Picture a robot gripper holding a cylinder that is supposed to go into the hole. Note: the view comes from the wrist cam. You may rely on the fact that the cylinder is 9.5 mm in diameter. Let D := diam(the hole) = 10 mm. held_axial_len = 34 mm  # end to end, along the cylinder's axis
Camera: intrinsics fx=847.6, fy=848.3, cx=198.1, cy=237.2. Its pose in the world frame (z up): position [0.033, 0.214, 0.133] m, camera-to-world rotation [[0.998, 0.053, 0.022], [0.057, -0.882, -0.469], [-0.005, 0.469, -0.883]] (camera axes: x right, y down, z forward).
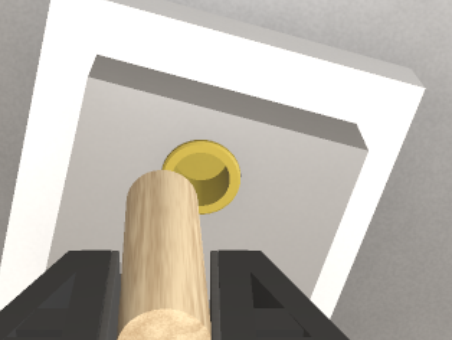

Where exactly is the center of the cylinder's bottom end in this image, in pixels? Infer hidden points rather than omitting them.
(162, 202)
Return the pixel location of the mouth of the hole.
(200, 179)
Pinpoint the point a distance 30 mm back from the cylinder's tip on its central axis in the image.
(164, 328)
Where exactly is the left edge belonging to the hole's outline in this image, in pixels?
(171, 178)
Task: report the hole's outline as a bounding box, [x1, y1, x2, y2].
[171, 152, 229, 205]
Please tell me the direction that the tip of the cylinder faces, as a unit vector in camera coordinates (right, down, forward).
[-0.05, -0.46, 0.88]
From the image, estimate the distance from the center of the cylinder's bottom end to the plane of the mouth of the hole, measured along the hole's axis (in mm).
31.8 mm
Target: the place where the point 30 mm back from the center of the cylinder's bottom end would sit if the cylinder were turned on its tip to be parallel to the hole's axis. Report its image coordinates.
(149, 330)
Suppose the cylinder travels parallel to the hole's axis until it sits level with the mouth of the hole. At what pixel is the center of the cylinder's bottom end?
(170, 120)
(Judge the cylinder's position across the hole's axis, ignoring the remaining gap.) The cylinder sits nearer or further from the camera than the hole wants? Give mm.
Nearer, 10.5 mm.
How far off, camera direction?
10.5 mm too close to the camera.
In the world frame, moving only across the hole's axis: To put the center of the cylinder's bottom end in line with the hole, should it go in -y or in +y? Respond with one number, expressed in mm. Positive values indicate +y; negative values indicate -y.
-10.5
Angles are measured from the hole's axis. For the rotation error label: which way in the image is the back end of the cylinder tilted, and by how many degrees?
Right, 2.9°
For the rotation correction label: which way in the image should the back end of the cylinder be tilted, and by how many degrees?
Left, 2.9°
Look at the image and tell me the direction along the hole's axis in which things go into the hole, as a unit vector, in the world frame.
[0.00, 0.00, -1.00]
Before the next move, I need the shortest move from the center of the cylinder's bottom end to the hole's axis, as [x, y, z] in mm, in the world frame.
[5.7, -10.5, 0.0]
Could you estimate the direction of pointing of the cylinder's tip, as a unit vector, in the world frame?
[-0.05, -0.01, -1.00]
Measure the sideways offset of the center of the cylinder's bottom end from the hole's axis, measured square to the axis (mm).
11.9 mm
